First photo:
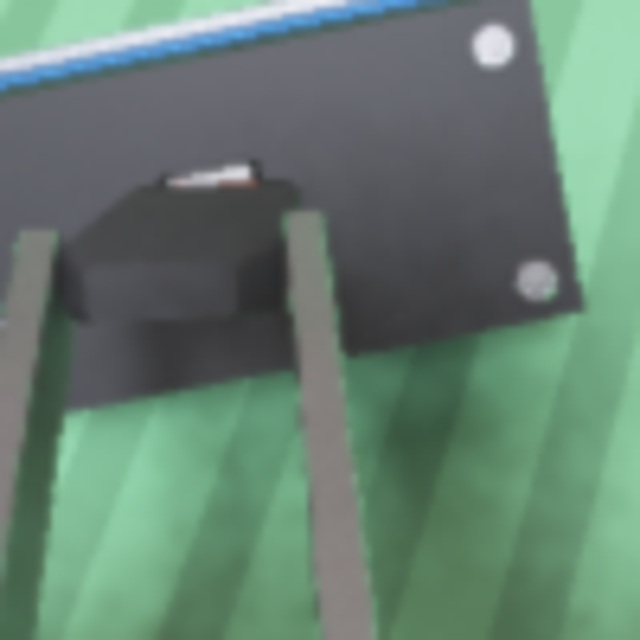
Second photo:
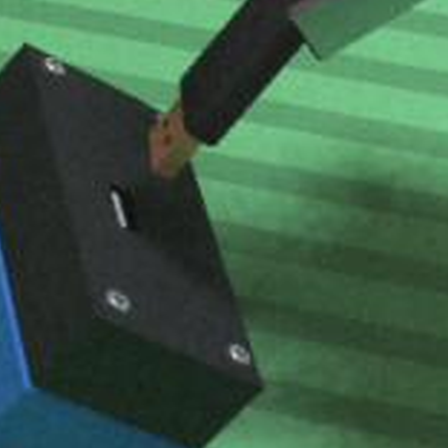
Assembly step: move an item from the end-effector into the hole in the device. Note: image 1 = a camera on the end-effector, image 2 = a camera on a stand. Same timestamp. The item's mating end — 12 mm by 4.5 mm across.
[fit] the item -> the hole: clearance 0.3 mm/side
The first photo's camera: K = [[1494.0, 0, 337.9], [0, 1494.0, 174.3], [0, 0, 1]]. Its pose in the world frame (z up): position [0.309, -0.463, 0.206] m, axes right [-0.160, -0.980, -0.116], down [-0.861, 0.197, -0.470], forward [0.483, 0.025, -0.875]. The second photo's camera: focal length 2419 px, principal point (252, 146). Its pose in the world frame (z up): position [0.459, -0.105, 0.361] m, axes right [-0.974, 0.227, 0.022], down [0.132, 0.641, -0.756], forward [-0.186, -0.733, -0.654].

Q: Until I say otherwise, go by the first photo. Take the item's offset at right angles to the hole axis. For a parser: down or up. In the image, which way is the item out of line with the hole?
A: up
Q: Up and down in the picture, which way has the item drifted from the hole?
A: Up
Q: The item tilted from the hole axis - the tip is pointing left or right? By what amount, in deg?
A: 2° right
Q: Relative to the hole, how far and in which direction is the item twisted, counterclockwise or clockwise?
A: It's twisted 8° clockwise.
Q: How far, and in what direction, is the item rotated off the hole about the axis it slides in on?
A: 8 degrees clockwise
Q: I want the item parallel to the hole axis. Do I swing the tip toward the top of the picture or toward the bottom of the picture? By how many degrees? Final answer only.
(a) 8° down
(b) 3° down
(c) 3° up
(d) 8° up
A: c
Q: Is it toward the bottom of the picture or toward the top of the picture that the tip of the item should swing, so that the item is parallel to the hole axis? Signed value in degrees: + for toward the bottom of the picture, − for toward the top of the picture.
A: -3
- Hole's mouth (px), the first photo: (211, 187)
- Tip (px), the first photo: (226, 199)
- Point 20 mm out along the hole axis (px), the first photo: (197, 222)
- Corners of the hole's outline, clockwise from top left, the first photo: (156, 177), (257, 157), (266, 197), (165, 217)
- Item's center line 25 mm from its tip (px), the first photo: (200, 235)
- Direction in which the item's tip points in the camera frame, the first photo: [0.03, -0.12, 0.99]
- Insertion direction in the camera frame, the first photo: [-0.01, -0.18, 0.98]
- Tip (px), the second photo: (159, 157)
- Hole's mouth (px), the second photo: (125, 208)
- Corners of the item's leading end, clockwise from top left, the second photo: (147, 133), (166, 143), (171, 181), (151, 171)
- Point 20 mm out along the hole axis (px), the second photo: (190, 138)
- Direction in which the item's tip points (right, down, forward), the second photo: [-0.59, 0.68, 0.44]
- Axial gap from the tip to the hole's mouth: 12.0 mm
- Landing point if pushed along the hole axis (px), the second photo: (120, 198)
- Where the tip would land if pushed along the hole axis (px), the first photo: (232, 180)
